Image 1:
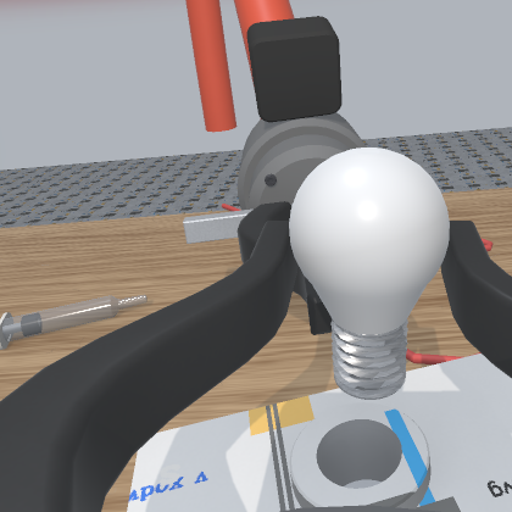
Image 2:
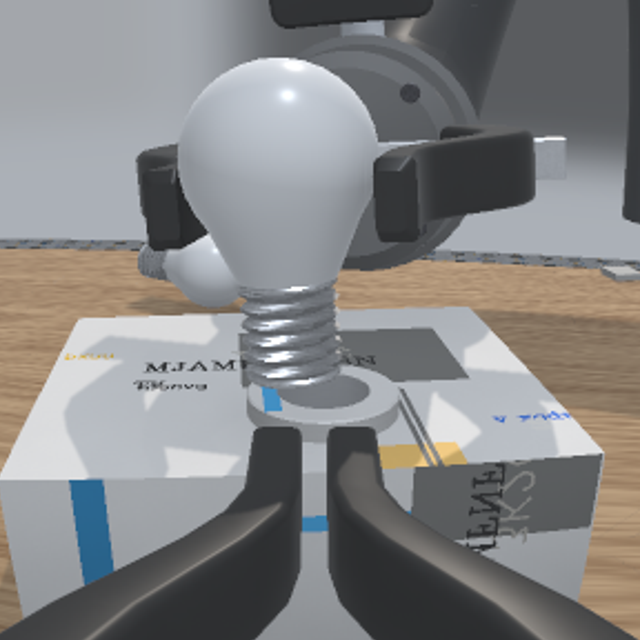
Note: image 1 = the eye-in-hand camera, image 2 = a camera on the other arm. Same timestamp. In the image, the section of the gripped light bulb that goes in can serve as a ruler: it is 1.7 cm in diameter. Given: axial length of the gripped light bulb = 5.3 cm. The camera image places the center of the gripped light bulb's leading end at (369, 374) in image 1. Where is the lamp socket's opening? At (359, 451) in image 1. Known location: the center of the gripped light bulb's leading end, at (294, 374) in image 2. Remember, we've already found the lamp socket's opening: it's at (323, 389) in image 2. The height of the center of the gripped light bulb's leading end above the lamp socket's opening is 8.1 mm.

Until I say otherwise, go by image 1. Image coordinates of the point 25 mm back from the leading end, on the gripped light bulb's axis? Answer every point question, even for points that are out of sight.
(369, 277)
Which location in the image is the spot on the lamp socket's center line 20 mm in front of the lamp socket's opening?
(350, 369)
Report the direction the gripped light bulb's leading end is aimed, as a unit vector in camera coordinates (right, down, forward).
[0.02, 0.95, 0.30]
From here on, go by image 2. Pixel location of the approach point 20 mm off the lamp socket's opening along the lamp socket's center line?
(323, 287)
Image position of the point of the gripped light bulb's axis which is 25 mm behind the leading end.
(283, 230)
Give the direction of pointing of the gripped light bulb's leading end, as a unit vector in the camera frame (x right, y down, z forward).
[0.07, 0.96, 0.27]
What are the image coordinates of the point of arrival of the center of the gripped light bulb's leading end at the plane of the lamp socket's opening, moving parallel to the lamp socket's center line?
(294, 417)
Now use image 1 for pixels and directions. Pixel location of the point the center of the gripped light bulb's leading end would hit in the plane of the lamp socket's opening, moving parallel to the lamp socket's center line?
(372, 404)
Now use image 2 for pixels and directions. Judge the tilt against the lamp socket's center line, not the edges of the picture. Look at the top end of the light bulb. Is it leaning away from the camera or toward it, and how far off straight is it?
Away from the camera, 2.9 degrees
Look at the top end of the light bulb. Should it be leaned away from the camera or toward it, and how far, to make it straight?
Toward the camera, 2.9 degrees
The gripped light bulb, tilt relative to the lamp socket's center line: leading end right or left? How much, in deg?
right, 3.7 degrees
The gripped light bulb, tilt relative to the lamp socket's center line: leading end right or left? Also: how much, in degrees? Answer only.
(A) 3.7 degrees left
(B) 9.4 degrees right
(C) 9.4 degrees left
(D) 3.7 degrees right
D
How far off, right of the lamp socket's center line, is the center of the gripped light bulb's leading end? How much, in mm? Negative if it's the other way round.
-5.2
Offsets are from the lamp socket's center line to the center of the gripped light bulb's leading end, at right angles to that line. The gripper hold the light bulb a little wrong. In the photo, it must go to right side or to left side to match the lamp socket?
Right side
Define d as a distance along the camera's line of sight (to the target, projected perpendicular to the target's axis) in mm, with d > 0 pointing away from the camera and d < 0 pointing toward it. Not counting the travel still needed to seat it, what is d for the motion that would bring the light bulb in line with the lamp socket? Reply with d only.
12.5
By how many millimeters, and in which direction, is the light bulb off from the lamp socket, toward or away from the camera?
12.5 mm toward the camera
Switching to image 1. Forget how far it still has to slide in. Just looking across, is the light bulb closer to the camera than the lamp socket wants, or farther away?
farther away
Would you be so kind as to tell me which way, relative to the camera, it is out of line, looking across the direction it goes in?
Away from the camera
